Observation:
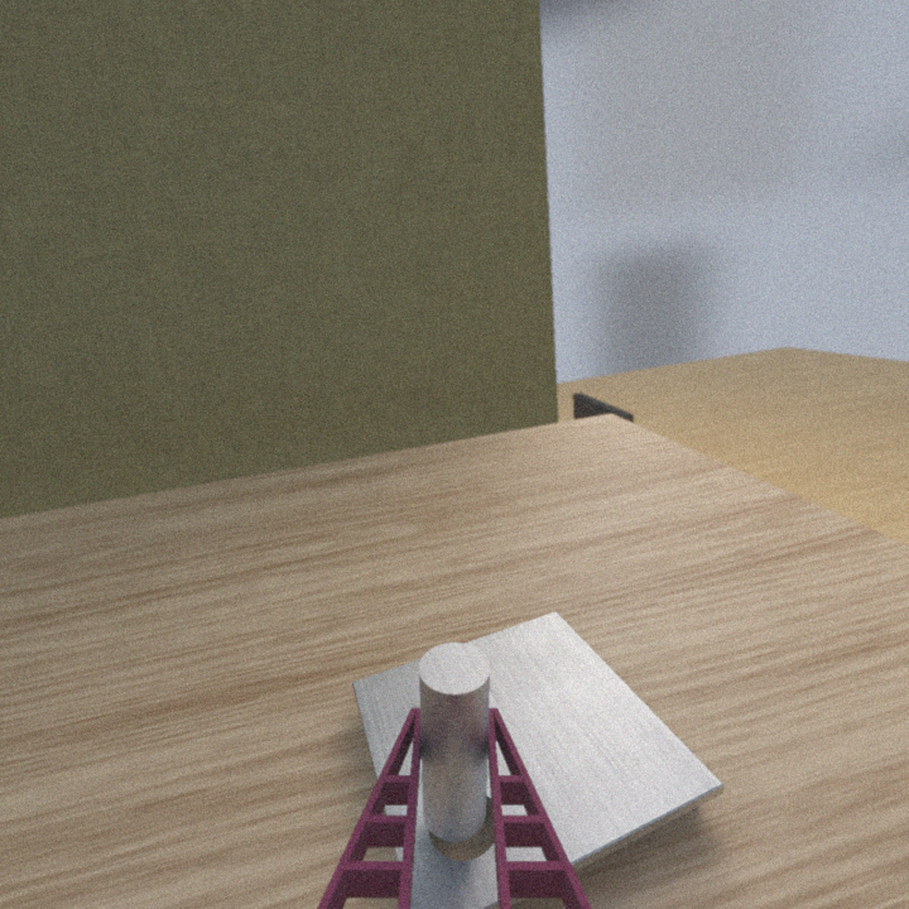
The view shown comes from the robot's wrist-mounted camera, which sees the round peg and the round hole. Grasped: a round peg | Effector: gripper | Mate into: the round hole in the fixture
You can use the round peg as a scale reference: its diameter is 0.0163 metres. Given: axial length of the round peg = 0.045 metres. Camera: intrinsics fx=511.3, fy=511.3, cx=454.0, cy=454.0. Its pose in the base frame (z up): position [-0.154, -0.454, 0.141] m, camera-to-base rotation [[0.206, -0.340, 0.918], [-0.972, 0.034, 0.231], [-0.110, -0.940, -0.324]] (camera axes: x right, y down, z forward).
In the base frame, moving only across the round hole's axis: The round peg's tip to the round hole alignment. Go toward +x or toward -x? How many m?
-x, 0.001 m

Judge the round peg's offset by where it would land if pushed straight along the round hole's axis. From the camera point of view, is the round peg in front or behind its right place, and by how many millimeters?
Behind, 1 mm

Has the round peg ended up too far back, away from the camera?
Yes

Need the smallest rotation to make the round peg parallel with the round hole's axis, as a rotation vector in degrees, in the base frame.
[-6, -1, 0]

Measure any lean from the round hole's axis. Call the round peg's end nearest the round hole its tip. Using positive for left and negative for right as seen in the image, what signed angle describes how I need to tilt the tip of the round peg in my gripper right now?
-6°

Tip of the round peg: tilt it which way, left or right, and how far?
6° to the right

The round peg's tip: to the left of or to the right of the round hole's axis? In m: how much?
Left, 0.002 m

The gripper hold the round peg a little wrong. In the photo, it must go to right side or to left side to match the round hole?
Right side

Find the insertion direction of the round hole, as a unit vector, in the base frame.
[0.00, 0.00, -1.00]

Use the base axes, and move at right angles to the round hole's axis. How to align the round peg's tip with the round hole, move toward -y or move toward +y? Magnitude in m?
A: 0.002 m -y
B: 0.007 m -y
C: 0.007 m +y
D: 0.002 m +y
A

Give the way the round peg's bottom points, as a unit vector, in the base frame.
[-0.02, 0.11, -0.99]

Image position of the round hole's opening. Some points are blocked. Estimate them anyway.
[464, 822]

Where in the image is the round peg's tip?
[454, 808]

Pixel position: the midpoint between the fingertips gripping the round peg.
[454, 717]

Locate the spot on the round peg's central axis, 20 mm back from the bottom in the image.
[454, 749]

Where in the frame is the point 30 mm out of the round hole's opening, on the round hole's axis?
[450, 732]

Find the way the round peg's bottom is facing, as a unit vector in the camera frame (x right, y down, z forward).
[0.00, 0.95, 0.33]

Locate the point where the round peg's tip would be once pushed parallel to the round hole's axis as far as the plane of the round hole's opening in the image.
[455, 818]

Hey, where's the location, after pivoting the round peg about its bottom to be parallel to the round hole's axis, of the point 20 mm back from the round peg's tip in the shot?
[445, 750]

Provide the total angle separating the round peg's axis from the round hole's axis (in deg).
6°
